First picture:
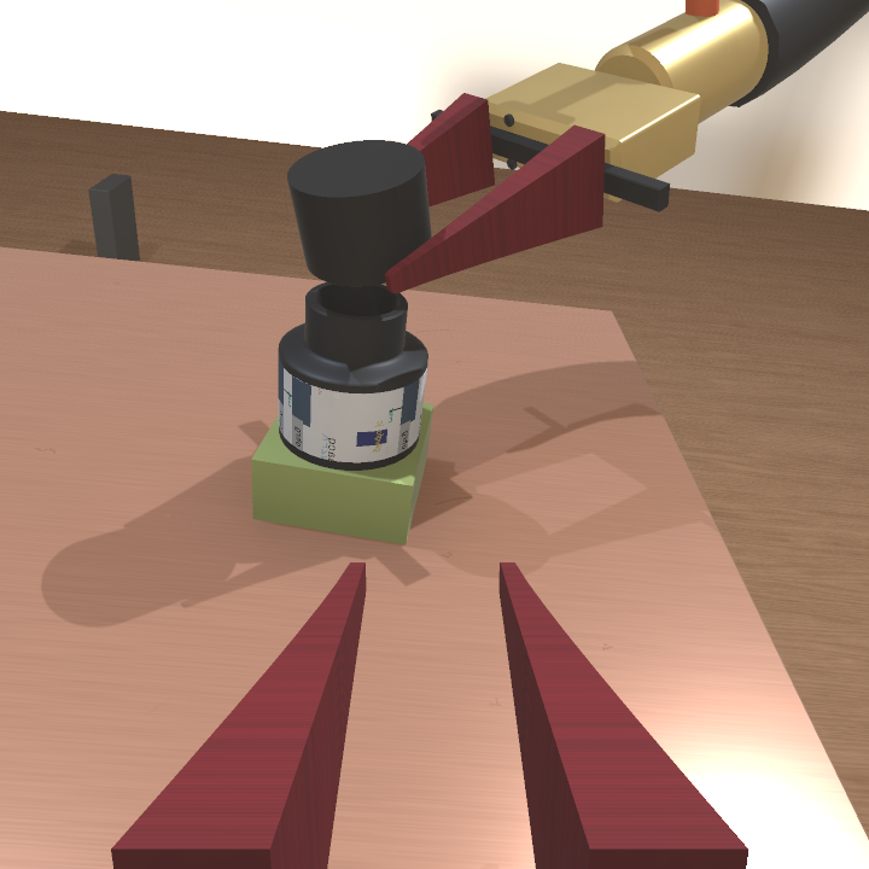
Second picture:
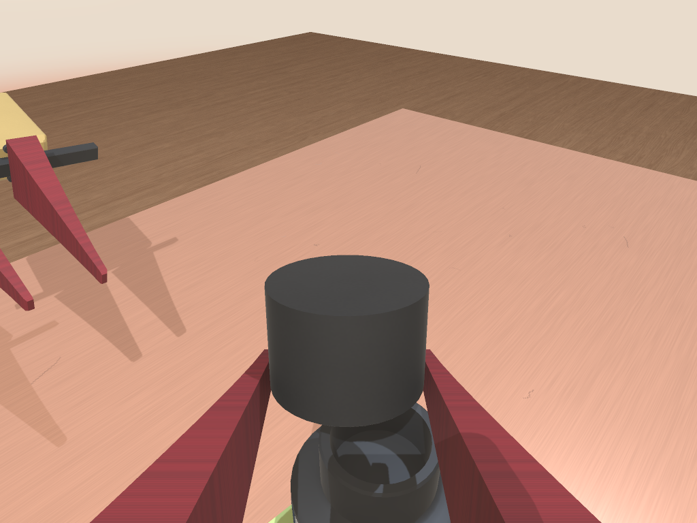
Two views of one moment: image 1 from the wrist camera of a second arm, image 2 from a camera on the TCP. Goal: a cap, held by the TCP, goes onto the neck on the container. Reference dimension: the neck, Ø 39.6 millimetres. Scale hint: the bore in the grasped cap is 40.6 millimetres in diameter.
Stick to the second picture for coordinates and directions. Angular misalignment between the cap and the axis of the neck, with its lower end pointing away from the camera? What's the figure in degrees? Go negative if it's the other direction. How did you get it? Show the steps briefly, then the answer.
Lower end at [347, 379]
30 mm back along its center line: [346, 286]
If it were straight, that would be at [347, 300]
The difference has a component of 16.6 px away from the camera
At about 2.23 px/mm, that's 16.6 / 2.23 = 7.4 mm
Its rear end leans asin(7.4 / 30) = 14° that way, so its lower end points towards the camera
Answer: -14
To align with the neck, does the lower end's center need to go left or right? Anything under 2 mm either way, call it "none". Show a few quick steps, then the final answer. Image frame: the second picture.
Lower end at [347, 379], neck at [380, 437]
Gap along the axis ≈ 22.3 mm
Pushed straight on, it lands at [347, 427]
Its miss has a component of 33.7 px left
Scale that way ≈ 3.12 px/mm
Offset = 33.7 / 3.12 = 10.8 mm
Answer: Right
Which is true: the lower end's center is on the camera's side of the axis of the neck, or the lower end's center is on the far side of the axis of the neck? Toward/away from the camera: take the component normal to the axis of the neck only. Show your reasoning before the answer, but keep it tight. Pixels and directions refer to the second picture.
The second picture: lower end at [347, 379], neck at [380, 437]
The first picture: lower end at [369, 253], neck at [357, 298]
Let g be the gap along the axis, d the offset away from the second picture's camera, and s the offset to the right in the second picture
s ≈ -10.8 mm
In the second picture it looks 15.7 mm out along the axis: 0.61 g + 0.79 d + 0.04 s = 15.7
In the first picture it looks 16.3 mm out along the axis: 0.92 g - 0.22 d + 0.32 s = 16.3
Solving: g = 22.2 mm, d = 3.2 mm
Answer: Far side
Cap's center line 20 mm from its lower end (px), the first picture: [361, 200]
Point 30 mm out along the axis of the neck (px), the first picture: [361, 221]
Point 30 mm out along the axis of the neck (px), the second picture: [384, 370]
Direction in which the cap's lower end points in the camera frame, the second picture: [0.00, 0.94, 0.33]
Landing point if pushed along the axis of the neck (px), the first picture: [365, 310]
